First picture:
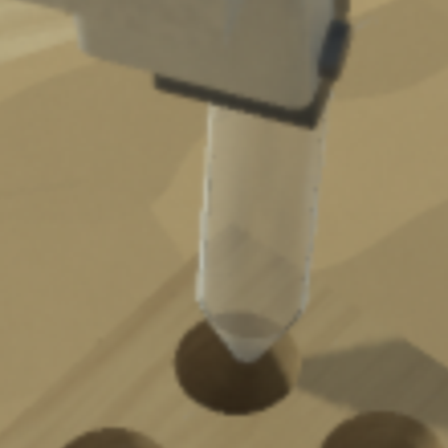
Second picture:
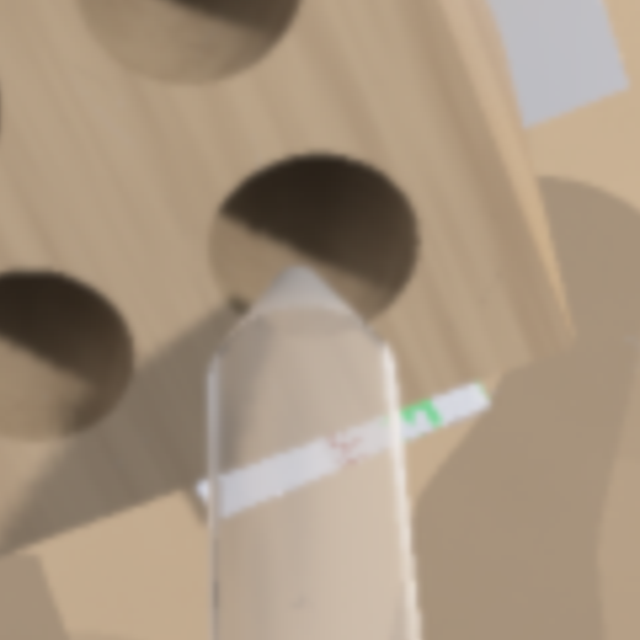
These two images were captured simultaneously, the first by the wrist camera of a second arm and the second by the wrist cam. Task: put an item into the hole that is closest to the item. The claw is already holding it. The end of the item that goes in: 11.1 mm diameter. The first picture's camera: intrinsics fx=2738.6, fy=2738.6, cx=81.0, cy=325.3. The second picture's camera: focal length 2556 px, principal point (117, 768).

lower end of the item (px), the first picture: (246, 350)
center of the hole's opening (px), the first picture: (237, 362)
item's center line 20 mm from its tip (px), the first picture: (257, 233)
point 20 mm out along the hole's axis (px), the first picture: (236, 247)
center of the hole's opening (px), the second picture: (313, 248)
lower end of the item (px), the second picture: (296, 284)
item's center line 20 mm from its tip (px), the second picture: (307, 491)
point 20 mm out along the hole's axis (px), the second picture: (333, 433)
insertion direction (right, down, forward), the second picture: [0.00, -0.68, 0.73]
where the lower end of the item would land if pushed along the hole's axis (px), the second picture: (293, 255)
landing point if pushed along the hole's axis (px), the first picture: (246, 369)
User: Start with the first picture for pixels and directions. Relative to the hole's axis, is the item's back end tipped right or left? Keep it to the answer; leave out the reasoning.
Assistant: right
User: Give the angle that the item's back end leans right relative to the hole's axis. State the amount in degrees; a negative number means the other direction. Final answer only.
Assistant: +3
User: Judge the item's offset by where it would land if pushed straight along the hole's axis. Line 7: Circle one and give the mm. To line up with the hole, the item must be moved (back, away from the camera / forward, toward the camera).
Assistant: Back, away from the camera, 1 mm
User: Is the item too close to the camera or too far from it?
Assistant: Too close
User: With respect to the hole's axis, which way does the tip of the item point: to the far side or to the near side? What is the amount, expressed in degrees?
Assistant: 0°
